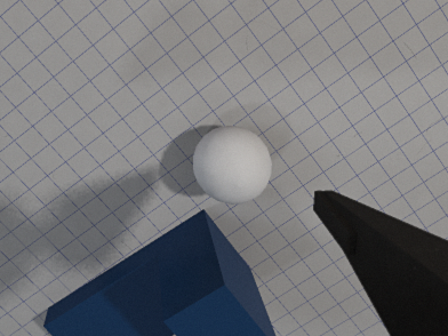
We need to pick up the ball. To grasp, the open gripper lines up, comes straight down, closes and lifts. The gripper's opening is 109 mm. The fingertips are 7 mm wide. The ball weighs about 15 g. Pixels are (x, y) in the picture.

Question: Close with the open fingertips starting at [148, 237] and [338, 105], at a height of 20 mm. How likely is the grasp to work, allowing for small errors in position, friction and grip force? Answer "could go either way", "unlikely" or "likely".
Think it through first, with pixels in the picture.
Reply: Way in: clear.
The fingers overlap it by 16 mm from their tips.
Width at the pads: 35 mm
Once gripped, the pads press on it about 10° from head-on.
Weight: about 15 g
Center of mass: [231, 164], 5 mm horizontally from the middle of where it's gripped
The pads can hold that.
Answer: likely
